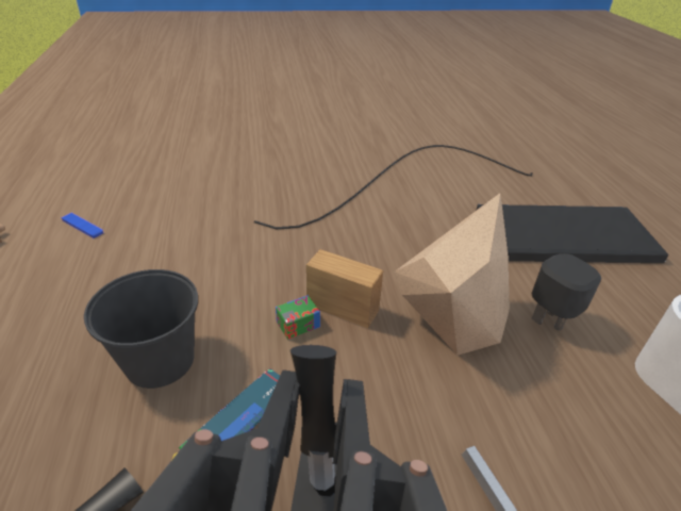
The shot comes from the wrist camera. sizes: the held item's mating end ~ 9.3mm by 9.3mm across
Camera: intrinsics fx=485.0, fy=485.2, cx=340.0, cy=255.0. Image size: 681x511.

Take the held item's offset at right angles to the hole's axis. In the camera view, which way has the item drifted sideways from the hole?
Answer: To the left
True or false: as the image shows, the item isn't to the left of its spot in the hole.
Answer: False
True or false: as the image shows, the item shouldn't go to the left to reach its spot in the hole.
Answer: True
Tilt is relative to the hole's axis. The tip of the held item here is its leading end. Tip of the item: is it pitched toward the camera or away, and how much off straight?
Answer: Toward, 11°
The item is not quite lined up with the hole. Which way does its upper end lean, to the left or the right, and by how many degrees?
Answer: To the left, 4°
